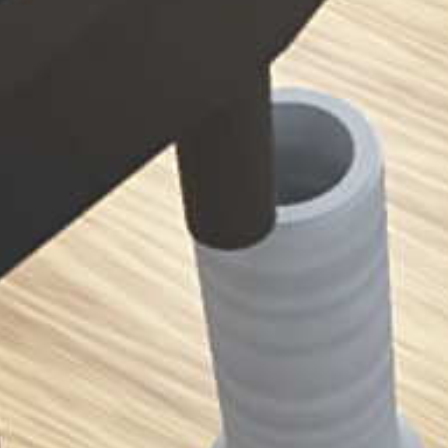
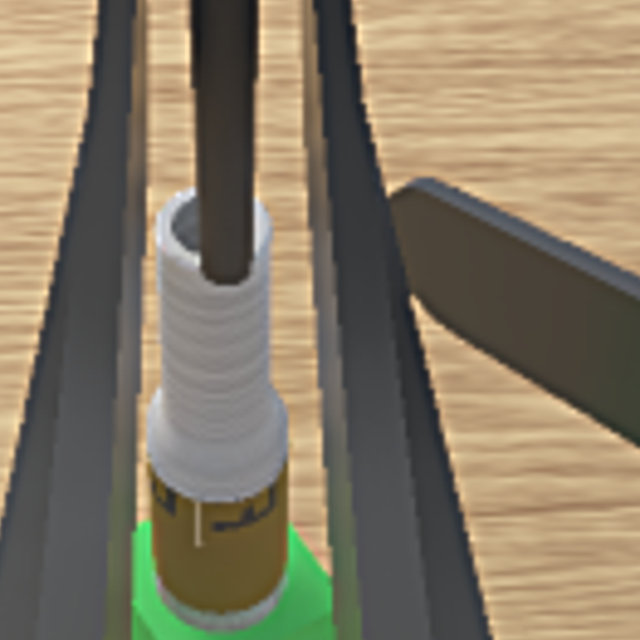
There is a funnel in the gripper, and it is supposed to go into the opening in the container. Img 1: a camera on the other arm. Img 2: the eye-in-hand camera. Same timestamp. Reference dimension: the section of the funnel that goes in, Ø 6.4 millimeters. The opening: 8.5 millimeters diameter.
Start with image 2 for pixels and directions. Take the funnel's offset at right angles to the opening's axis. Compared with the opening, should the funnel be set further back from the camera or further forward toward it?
Further back
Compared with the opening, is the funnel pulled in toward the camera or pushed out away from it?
Pulled in
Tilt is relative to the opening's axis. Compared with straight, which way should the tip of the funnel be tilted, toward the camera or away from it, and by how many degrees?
Away from the camera, 3°
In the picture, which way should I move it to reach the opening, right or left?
left
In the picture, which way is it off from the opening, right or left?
right
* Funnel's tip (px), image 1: (231, 217)
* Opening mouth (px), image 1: (281, 152)
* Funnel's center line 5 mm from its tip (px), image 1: (225, 151)
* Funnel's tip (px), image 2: (226, 266)
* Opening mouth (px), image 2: (213, 225)
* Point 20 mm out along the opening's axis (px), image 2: (210, 77)
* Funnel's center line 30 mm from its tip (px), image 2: (224, 25)
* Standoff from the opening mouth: 0.3 mm
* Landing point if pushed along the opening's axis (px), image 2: (226, 268)
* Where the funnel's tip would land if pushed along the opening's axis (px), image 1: (231, 220)
